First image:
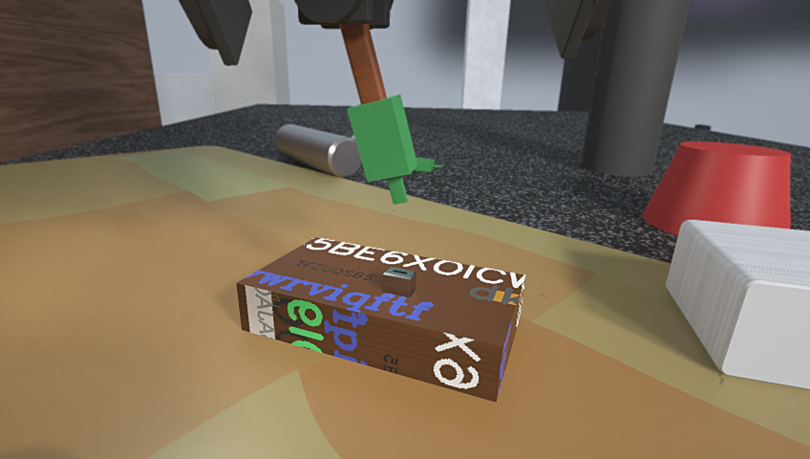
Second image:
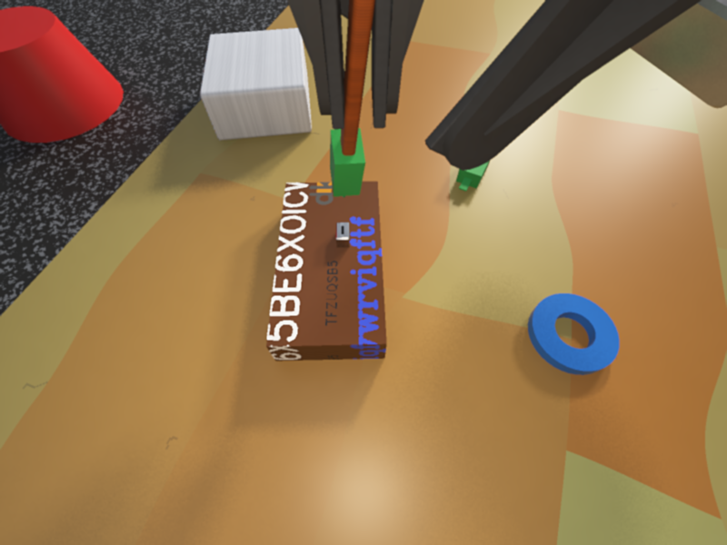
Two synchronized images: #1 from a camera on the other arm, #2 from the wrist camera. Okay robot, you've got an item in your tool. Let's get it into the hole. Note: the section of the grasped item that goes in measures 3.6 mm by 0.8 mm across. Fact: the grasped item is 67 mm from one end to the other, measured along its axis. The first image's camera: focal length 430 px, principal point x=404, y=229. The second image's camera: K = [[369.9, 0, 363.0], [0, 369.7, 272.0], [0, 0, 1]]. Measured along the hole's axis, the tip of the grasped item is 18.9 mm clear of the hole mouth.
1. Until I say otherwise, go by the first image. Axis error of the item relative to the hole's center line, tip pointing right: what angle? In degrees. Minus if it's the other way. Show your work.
Tip at x=400, y=202
30 mm back along its center line: x=366, y=74
If it were straight, that would be at x=403, y=69
The difference has a component of 37.0 px left
At about 4.61 px/mm, that's 37.0 / 4.61 = 8.0 mm
Its top leans asin(8.0 / 30) = 15° that way, so its tip points right
Answer: 15

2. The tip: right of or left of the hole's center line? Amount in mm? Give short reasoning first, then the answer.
Tip at x=400, y=202, hole at x=399, y=271
Gap along the axis ≈ 18.9 mm
Pushed straight in, it lands at x=399, y=274
Its miss has a component of 0.8 px left
Scale that way ≈ 3.9 px/mm
Offset = 0.8 / 3.9 = 0.2 mm
Answer: 0.2 mm left

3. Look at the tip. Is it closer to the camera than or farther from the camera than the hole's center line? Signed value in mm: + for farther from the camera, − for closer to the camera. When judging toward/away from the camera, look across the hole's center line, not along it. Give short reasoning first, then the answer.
The first image: tip at x=400, y=202, hole at x=399, y=271
The second image: tip at x=343, y=192, hole at x=342, y=230
Let g be the gap along the axis, d the offset away from the first image's camera, and s the offset to the right in the first image
s ≈ -0.2 mm
In the first image it looks 16.5 mm out along the axis: 0.9 g + 0.43 d = 16.5
In the second image it looks 1.4 mm across the axis (right is positive): -0.96 d - 0.3 s = 1.4
Solving: g = 19.0 mm, d = -1.4 mm
Answer: -1.4

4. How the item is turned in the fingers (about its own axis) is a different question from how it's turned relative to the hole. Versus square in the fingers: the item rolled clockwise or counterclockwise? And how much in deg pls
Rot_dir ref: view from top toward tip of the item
6° counterclockwise
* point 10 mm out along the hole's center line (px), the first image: x=400, y=235
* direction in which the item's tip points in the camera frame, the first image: [0.24, 0.91, 0.33]
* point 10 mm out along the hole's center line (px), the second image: x=340, y=211
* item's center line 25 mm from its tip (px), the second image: x=348, y=143
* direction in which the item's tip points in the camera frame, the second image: [-0.10, 0.29, 0.95]
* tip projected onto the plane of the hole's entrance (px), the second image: x=346, y=229

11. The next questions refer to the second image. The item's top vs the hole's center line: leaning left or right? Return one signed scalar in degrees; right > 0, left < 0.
5

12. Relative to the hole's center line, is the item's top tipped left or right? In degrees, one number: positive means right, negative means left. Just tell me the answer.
5

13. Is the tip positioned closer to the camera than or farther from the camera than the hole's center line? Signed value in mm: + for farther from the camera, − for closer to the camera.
0.2

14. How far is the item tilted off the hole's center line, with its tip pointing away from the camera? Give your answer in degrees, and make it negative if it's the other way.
15

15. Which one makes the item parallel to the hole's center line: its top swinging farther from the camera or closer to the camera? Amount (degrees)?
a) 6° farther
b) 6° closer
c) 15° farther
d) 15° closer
c
